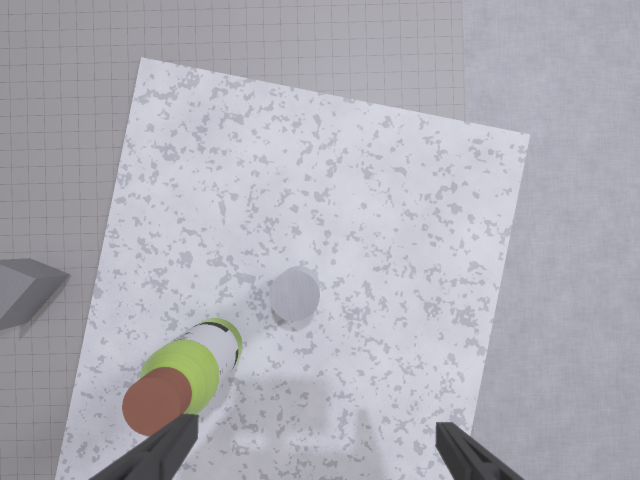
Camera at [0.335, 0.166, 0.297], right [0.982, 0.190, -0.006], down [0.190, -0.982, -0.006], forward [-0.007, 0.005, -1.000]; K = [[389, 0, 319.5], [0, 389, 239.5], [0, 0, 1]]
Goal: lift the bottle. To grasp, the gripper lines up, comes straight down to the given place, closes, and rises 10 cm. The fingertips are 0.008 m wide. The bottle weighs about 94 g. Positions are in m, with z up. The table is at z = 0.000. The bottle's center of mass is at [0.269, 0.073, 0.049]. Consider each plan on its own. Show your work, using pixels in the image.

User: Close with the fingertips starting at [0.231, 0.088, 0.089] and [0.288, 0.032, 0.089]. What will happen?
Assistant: Open fingertips: [104, 348] and [188, 471]
Their height above the table: 0.089 m
Way in: clear.
The fingers overlap it by 0.022 m from their tips.
They meet a corner or a slope.
That's too steep for friction to hold.
Answer: It slips out as the fingers close.

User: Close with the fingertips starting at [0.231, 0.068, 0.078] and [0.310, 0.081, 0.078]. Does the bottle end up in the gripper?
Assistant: Open fingertips: [107, 379] and [249, 383]
Their height above the table: 0.078 m
Way in: clear.
The fingers overlap it by 0.032 m from their tips.
Width at the pads: 0.040 m
Once gripped, the pads press on it about 25° from head-on.
Weight: about 94 g
Center of mass: [193, 366], 0.001 m horizontally from the middle of where it's gripped
The pads can hold that.
Answer: Yes

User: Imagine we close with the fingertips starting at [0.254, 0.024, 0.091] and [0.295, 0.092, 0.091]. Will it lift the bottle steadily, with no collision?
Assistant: Open fingertips: [121, 477] and [222, 365]
Their height above the table: 0.091 m
Way in: clear.
The fingers overlap it by 0.020 m from their tips.
They only catch its edge, so the first finger pushes it aside.
Answer: No
